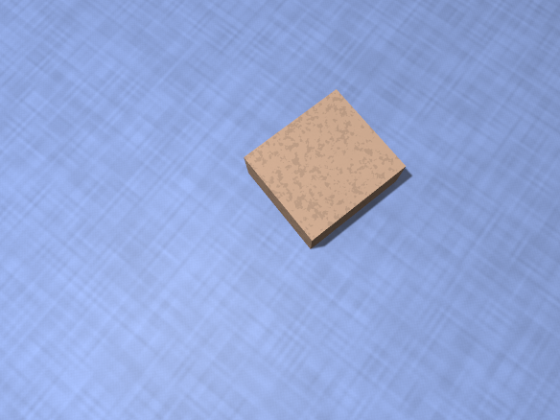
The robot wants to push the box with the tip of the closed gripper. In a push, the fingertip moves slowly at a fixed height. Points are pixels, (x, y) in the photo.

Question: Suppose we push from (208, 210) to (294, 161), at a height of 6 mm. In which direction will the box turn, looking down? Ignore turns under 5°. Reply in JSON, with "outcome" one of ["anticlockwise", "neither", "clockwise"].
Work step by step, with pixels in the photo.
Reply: In the photo, it goes mostly right.
The center of mass is at (323, 169). Projected to the push's height, it's at (322, 173).
The push's line passes above the center of mass.
Pushing right, above the center of mass, turns it clockwise.
Answer: {"outcome": "clockwise"}
